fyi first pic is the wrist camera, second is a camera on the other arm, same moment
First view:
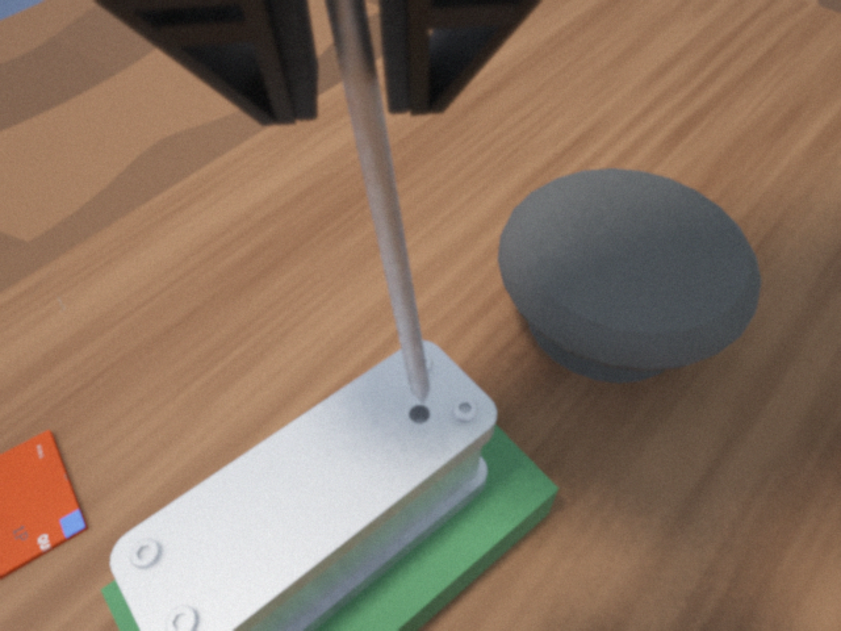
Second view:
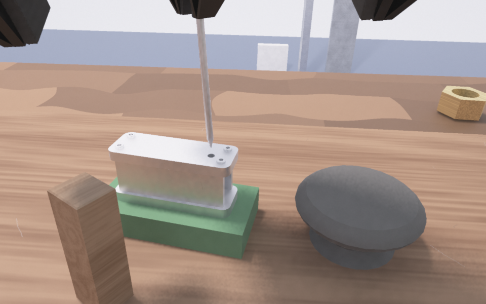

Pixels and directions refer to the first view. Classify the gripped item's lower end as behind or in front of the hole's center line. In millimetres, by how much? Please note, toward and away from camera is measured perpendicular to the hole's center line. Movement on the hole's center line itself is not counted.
0.6 mm in front
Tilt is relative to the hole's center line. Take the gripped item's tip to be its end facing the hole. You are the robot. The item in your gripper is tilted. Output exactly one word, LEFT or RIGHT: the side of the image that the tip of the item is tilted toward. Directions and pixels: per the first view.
RIGHT
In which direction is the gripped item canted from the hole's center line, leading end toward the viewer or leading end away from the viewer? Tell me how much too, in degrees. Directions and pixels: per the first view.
1 deg away
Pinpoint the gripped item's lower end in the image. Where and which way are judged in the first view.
(423, 402)
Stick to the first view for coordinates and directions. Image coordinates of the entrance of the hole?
(419, 414)
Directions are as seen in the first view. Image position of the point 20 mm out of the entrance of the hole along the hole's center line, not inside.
(417, 355)
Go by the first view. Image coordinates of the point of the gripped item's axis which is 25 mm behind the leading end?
(407, 323)
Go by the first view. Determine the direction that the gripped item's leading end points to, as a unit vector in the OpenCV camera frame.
[0.09, 0.58, 0.81]
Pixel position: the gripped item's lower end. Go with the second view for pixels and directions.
(210, 147)
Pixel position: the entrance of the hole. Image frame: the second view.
(211, 155)
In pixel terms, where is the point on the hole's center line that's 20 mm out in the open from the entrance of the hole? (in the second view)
(210, 121)
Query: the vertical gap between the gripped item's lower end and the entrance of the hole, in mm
5.4
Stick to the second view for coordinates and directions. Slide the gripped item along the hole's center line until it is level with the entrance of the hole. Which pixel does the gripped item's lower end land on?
(211, 156)
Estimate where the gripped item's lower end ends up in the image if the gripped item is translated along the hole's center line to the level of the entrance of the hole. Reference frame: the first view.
(423, 416)
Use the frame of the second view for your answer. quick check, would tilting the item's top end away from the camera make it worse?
yes
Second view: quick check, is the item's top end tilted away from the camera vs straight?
yes
